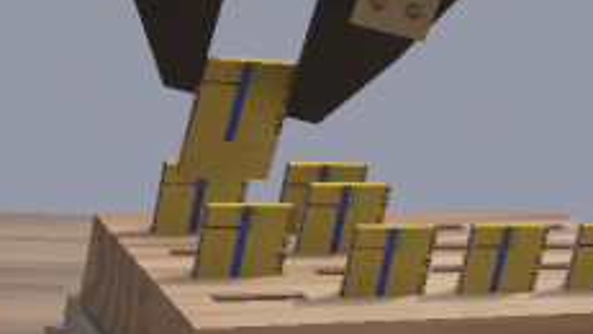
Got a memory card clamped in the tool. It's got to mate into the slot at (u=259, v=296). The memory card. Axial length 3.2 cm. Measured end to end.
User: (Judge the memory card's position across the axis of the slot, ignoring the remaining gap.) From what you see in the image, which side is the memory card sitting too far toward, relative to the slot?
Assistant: The left
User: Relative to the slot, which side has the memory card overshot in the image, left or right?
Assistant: Left
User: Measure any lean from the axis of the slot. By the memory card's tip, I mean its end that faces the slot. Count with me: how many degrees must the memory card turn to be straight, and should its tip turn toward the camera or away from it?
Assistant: 5 degrees, toward the camera.
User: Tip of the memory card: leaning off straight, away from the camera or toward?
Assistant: Away
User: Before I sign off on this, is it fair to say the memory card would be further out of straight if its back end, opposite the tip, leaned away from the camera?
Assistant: No
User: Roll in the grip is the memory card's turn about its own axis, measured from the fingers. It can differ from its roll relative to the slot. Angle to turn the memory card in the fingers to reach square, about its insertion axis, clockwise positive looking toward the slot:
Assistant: +26°
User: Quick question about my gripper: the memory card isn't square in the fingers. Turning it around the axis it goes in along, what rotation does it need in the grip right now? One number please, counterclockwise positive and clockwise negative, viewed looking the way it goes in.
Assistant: -26°
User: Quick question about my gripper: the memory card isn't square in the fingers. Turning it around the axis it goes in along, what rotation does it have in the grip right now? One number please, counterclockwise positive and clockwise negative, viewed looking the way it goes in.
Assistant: 26°
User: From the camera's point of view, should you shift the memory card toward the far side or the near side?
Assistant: The near side
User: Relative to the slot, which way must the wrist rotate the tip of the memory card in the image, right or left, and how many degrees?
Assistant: Right, 3 degrees
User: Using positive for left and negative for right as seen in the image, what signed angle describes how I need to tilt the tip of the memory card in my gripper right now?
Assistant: -3°
